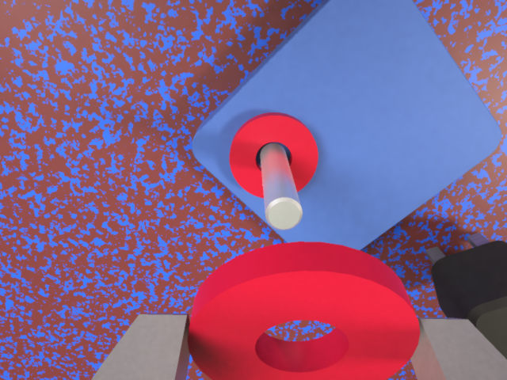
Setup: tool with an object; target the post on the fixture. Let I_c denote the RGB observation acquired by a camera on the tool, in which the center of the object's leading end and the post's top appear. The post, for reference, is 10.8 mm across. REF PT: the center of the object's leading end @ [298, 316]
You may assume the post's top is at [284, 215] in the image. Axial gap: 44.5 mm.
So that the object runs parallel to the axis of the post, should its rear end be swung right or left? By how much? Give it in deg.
3° right

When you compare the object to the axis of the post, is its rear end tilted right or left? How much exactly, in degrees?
3° left

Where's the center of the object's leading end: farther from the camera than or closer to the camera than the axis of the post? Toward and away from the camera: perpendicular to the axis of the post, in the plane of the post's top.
Closer

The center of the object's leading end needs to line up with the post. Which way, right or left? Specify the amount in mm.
1 mm right

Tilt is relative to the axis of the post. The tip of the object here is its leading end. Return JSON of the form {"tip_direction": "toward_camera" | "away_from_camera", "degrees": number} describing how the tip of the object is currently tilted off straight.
{"tip_direction": "toward_camera", "degrees": 11}
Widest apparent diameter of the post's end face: 32 px
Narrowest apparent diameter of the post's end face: 27 px
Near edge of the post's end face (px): [281, 201]
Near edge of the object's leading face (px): [283, 241]
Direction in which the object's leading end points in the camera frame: [0.01, -0.59, 0.81]
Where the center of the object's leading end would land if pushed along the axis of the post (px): [278, 201]
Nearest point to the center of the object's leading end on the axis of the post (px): [306, 336]
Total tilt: 11°
